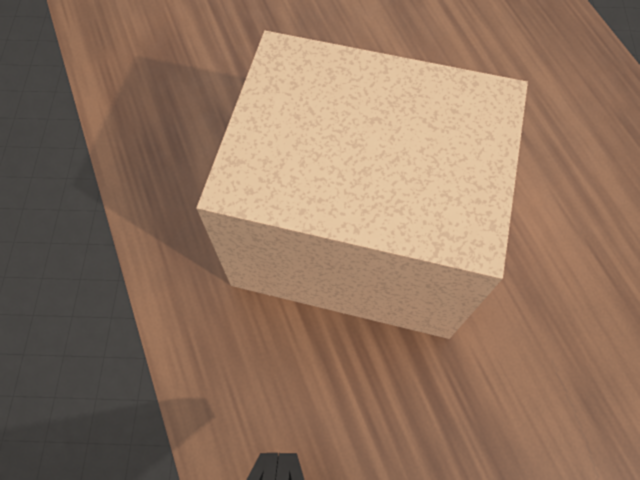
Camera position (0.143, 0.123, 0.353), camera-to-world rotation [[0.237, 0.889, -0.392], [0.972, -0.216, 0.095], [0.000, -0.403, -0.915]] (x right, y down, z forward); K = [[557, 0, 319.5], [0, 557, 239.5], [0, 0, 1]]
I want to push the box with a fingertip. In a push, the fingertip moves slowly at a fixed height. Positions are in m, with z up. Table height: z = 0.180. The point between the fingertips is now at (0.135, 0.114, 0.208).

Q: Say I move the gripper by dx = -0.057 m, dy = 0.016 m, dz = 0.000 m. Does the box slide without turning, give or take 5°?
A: No.
